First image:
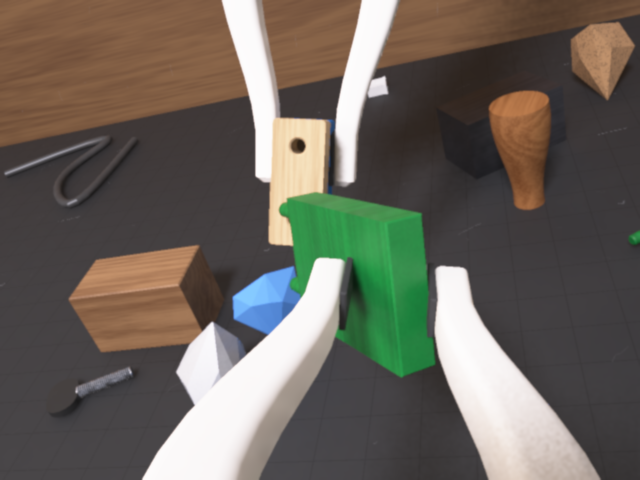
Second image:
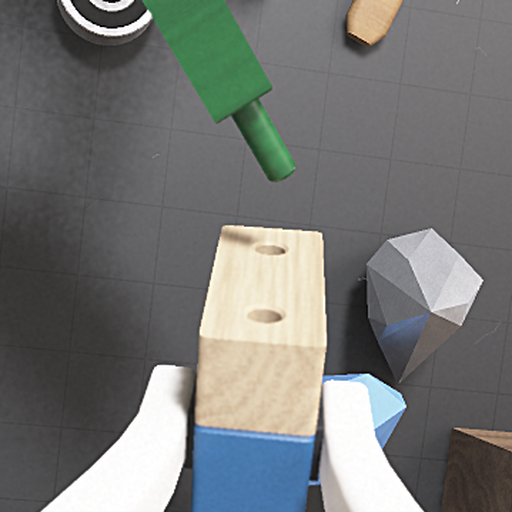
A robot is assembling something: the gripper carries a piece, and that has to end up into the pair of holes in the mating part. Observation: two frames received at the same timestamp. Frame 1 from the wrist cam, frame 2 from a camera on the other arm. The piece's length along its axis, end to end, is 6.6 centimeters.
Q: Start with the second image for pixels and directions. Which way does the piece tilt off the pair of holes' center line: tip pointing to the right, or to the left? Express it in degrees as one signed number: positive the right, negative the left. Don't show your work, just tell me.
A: +33
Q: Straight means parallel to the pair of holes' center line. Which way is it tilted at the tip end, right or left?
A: right
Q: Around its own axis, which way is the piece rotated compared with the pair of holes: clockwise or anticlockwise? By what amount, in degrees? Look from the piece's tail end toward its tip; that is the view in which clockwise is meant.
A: 11° anticlockwise
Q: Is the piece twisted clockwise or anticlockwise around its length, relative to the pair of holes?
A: Anticlockwise
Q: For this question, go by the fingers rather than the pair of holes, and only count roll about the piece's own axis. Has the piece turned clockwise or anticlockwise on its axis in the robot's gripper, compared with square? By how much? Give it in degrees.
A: 11° anticlockwise
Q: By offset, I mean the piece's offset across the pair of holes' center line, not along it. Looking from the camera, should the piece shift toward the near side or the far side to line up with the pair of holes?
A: Near side
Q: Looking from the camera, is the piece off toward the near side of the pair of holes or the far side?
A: Far side
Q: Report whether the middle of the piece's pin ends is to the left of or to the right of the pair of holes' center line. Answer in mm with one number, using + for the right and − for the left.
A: -0.8
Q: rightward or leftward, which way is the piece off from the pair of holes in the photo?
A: leftward
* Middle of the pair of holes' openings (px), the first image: (296, 183)
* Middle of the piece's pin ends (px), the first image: (290, 247)
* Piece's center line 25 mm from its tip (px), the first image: (326, 262)
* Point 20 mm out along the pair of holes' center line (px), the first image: (286, 190)
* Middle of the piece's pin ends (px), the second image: (273, 156)
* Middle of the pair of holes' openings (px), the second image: (267, 278)
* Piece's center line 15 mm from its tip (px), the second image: (227, 77)
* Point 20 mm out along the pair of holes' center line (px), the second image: (278, 152)
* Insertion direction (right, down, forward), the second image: [-0.02, 0.87, 0.49]
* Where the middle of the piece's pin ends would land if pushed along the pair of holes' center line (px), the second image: (266, 232)
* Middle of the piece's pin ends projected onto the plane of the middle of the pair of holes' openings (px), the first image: (297, 239)
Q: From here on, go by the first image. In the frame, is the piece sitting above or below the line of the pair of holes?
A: Below
